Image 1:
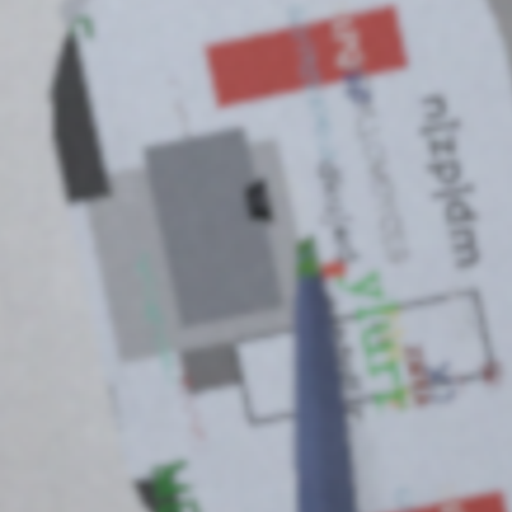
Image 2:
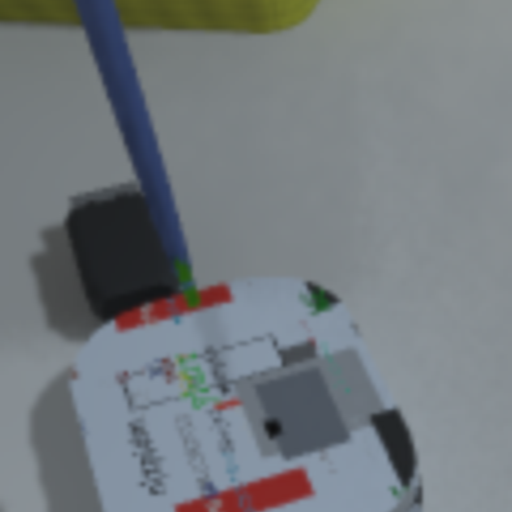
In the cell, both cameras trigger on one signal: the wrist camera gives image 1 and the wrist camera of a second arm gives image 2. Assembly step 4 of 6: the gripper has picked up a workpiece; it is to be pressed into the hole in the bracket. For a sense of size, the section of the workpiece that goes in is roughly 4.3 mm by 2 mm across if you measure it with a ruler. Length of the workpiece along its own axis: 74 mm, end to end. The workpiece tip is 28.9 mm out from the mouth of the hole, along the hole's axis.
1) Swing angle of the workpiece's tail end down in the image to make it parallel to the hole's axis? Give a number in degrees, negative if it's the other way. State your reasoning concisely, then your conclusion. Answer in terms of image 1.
Leading end at (308, 254)
30 mm back along its center line: (321, 429)
If it were straight, that would be at (301, 360)
The difference has a component of 72.0 px down in the image
At about 12.1 px/mm, that's 72.0 / 12.1 = 6.0 mm
Its tail end leans asin(6.0 / 30) = 12° that way, so its leading end points up in the image
Answer: -12
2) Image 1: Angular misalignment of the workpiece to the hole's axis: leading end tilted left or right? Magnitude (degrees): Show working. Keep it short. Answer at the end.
Leading end at (308, 254)
30 mm back along its center line: (321, 429)
If it were straight, that would be at (301, 360)
The difference has a component of 20.2 px right
At about 12.16 px/mm, that's 20.2 / 12.16 = 1.7 mm
Its tail end leans asin(1.7 / 30) = 3° that way, so its leading end points left
Answer: Left, 3°
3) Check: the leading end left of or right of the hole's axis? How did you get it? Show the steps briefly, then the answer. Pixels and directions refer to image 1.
Leading end at (308, 254), hole at (258, 202)
Gap along the axis ≈ 28.9 mm
Pushed straight in, it lands at (313, 179)
Its miss has a component of 55.5 px right
Scale that way ≈ 9.09 px/mm
Offset = 55.5 / 9.09 = 6.1 mm
Answer: Right
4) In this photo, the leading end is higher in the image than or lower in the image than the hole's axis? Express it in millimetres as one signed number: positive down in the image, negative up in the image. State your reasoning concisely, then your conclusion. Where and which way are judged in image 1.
Leading end at (308, 254), hole at (258, 202)
Gap along the axis ≈ 28.9 mm
Pushed straight in, it lands at (313, 179)
Its miss has a component of 23.4 px up in the image
Scale that way ≈ 9.07 px/mm
Offset = 23.4 / 9.07 = 2.6 mm
Answer: -2.6
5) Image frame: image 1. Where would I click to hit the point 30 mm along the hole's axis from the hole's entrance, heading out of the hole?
(244, 284)
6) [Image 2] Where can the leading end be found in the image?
(193, 302)
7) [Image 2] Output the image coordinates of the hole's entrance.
(273, 427)
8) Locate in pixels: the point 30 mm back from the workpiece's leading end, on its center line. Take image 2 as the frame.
(126, 97)
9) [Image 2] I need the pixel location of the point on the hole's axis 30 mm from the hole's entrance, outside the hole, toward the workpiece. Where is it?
(232, 279)
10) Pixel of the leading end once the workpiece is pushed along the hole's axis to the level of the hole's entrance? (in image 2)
(237, 443)
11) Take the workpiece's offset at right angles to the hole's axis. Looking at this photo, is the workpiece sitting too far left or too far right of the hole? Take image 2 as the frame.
It's sitting too far left.
